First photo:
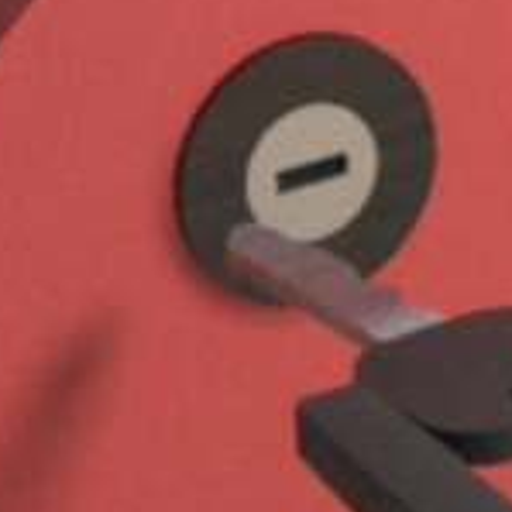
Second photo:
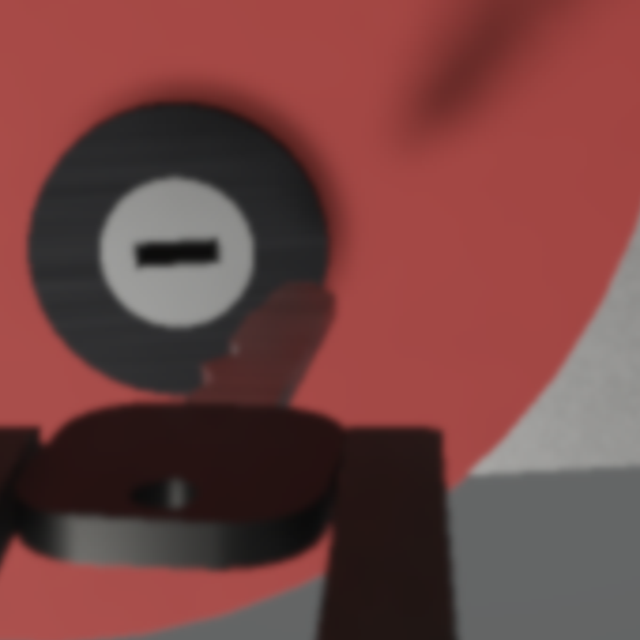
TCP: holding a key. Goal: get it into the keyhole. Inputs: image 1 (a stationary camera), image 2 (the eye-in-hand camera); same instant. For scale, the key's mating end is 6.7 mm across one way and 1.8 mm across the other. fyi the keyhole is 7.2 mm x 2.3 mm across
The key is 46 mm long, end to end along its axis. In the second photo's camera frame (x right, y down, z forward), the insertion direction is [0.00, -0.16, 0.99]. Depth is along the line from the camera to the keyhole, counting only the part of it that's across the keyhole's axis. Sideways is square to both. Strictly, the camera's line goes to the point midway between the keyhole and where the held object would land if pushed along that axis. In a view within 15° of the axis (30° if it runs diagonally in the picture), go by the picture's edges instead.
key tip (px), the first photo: (243, 234)
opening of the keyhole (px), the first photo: (312, 172)
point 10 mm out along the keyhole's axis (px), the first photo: (361, 208)
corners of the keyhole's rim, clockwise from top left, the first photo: (274, 172), (346, 150), (349, 173), (277, 195)
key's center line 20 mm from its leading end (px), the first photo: (370, 310)
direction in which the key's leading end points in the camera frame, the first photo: [-0.62, -0.17, 0.77]
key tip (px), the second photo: (300, 293)
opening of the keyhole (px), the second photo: (177, 252)
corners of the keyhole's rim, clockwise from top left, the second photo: (133, 242), (218, 237), (220, 263), (135, 268)
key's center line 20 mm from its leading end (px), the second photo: (247, 380)
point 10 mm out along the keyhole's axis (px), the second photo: (159, 289)
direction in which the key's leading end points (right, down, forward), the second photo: [0.11, -0.16, 0.98]
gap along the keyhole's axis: 0.0100 m
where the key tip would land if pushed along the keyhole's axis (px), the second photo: (309, 256)
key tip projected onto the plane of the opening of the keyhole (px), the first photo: (197, 197)
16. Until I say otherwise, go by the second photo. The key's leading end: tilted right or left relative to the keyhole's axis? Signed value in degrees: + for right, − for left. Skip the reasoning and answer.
6
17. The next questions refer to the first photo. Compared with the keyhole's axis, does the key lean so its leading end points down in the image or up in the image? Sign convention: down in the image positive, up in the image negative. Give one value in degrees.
4
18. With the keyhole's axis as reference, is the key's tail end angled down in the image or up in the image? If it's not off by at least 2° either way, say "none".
up
